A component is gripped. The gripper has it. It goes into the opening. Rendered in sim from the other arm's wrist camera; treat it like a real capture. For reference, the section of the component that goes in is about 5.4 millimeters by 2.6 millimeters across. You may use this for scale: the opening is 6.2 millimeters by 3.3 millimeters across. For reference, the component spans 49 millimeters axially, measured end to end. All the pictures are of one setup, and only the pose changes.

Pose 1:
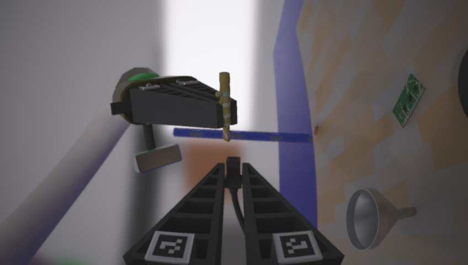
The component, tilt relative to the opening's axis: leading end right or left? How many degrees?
1 degree right
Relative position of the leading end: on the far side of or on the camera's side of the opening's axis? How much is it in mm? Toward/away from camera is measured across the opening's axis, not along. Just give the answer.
0 mm
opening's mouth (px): (233, 158)

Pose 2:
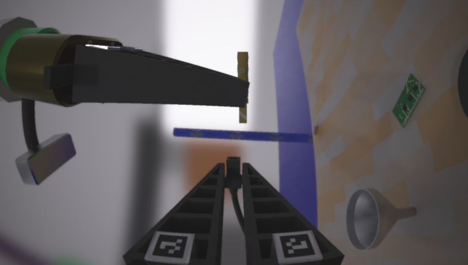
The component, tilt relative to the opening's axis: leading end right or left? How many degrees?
0 degrees
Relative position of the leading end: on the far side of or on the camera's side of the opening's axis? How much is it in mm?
0 mm
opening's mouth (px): (233, 158)

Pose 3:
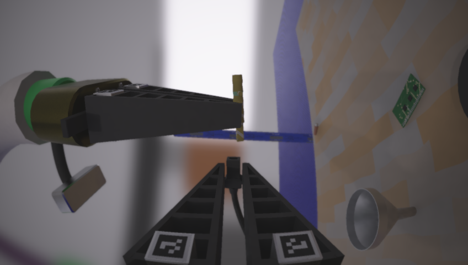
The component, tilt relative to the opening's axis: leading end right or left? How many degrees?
3 degrees right
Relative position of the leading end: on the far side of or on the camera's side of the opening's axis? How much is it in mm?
6 mm to the far side
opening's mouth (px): (233, 158)

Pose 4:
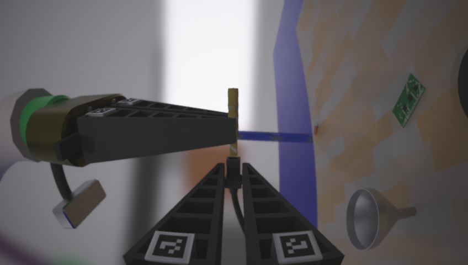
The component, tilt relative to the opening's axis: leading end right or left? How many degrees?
0 degrees
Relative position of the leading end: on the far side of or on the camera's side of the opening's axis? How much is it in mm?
0 mm
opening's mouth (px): (233, 158)

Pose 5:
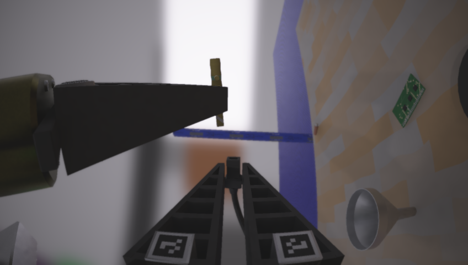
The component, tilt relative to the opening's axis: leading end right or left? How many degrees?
3 degrees right
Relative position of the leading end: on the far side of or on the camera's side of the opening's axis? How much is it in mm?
6 mm to the far side
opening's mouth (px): (233, 158)

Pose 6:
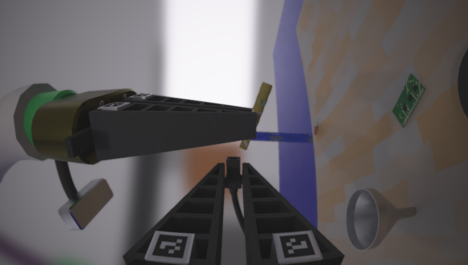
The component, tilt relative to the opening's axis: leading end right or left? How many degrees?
19 degrees left
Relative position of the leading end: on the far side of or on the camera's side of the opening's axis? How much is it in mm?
2 mm to the camera's side
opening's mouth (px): (233, 158)
